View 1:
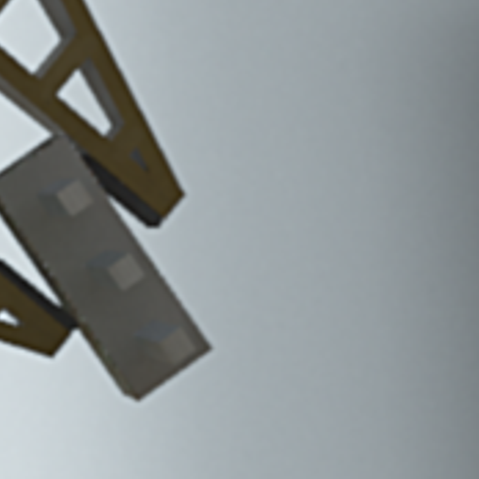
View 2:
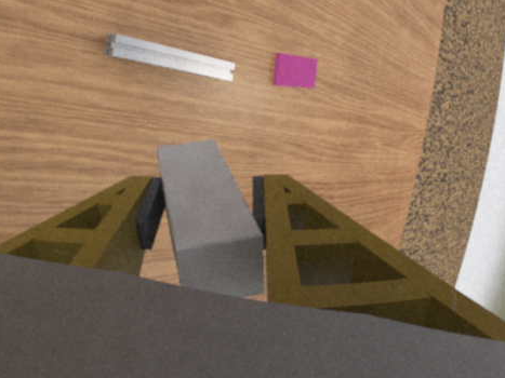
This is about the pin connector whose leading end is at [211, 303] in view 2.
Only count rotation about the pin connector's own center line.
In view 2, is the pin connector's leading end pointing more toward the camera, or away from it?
away
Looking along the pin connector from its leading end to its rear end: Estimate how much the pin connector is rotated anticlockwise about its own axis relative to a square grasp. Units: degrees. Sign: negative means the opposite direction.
-16
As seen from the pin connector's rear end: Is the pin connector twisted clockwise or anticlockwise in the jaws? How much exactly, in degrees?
anticlockwise, 16 degrees
